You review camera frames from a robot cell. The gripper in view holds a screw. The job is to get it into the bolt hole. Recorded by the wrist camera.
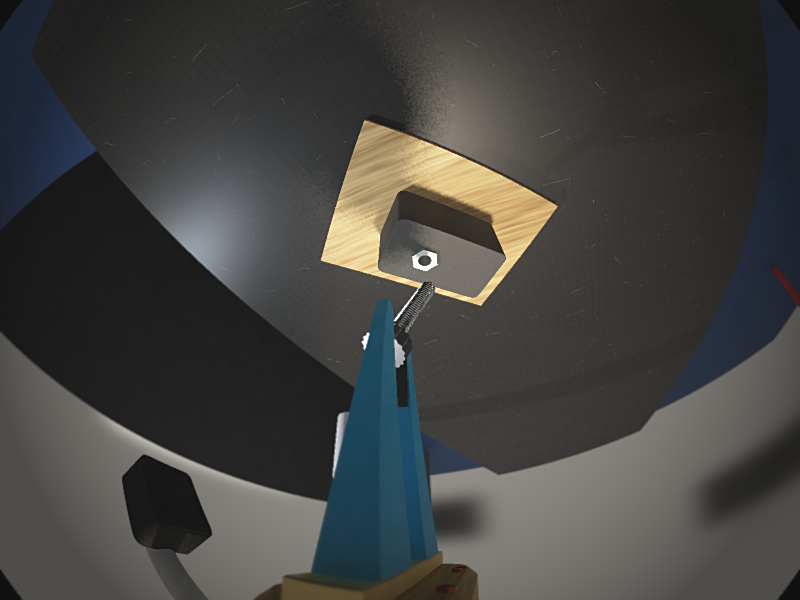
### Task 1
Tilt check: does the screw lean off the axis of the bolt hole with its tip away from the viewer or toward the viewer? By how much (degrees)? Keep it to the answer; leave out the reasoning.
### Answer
Away, 16 degrees
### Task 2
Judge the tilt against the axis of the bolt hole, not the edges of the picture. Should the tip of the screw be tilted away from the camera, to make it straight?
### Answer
No
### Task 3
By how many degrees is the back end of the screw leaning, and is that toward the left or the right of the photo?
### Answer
23°, toward the left.
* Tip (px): (429, 287)
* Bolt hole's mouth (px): (424, 260)
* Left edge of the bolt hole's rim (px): (417, 261)
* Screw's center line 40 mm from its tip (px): (397, 330)
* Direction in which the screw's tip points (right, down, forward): [0.41, -0.51, 0.76]
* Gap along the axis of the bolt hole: 22 mm
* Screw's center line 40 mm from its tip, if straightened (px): (435, 349)
